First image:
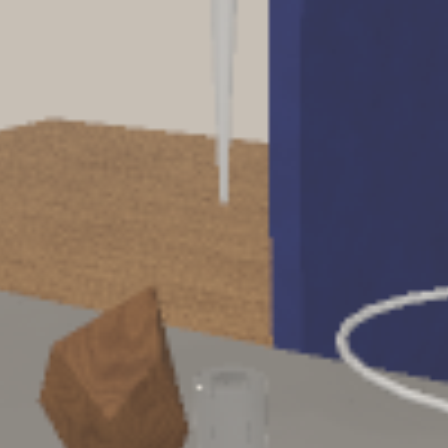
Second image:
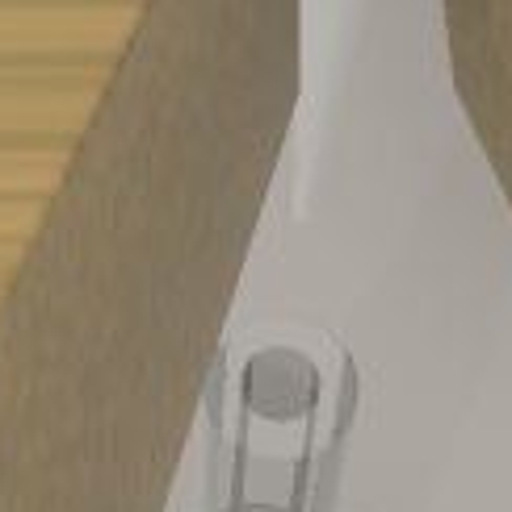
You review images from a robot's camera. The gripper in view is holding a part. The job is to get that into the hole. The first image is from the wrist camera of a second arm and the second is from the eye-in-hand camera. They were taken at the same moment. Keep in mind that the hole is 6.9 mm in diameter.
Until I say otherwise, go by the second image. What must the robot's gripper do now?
It's lined up and straight, so push it straight in.
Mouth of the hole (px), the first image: [229, 377]
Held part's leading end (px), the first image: [224, 202]
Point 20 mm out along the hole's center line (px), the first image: [225, 272]
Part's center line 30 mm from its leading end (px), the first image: [223, 33]
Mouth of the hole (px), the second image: [280, 383]
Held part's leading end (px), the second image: [302, 218]
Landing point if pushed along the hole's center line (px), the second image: [283, 382]
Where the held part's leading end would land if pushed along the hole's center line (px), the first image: [229, 377]
